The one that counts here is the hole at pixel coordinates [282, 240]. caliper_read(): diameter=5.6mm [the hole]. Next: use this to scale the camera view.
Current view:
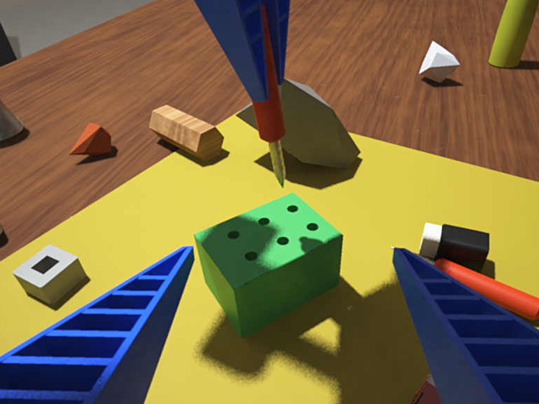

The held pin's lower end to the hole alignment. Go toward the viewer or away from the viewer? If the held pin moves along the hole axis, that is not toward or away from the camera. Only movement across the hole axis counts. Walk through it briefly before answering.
Leading end at [282, 187], hole at [282, 240]
Gap along the axis ≈ 23.5 mm
Pushed straight in, it lands at [284, 229]
Its miss has a component of 11.7 px away from the viewer
Scale that way ≈ 1.51 px/mm
Offset = 11.7 / 1.51 = 7.7 mm
Final answer: Toward
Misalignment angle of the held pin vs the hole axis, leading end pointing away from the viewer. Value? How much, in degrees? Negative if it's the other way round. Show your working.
If it were straight, the held pin would be seen about 54° from end-on
It's seen about 56° from end-on
Its tail end leans 56 - 54 = 2° away from the viewer, so its leading end points toward the viewer
Final answer: -2
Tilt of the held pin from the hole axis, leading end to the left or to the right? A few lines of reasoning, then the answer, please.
Leading end at [282, 187]
30 mm back along its center line: [270, 122]
If it were straight, that would be at [280, 122]
The difference has a component of 9.8 px to the left
At about 2.68 px/mm, that's 9.8 / 2.68 = 3.7 mm
Its tail end leans asin(3.7 / 30) = 7° that way, so its leading end points to the right
Final answer: Right
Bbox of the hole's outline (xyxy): [276, 236, 289, 245]
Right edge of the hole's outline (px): [289, 240]
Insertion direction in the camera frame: [0.05, 0.77, 0.64]
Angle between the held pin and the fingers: 0°
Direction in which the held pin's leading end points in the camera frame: [0.17, 0.77, 0.62]
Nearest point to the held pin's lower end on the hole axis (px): [281, 198]
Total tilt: 7°
